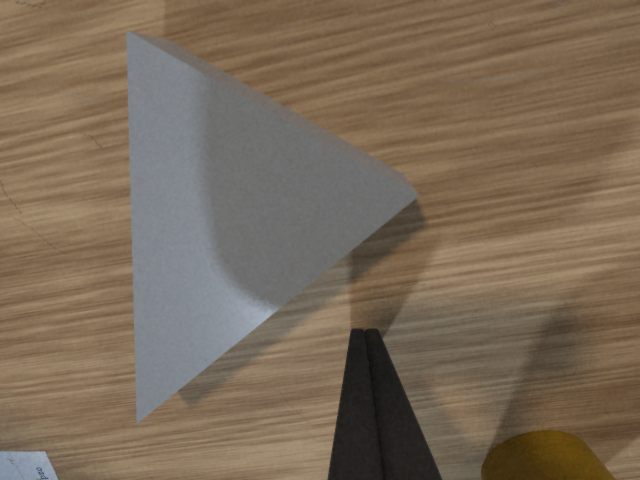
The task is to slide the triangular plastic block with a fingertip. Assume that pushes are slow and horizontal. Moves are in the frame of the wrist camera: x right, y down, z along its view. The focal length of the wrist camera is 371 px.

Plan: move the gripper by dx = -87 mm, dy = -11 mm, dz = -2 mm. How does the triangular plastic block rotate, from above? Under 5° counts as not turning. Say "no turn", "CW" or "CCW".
CW

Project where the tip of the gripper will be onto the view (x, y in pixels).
(105, 314)

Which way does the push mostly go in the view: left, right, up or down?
left

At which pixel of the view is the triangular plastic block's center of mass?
(231, 232)

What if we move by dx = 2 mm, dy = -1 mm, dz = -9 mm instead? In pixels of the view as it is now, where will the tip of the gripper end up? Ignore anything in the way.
(374, 350)
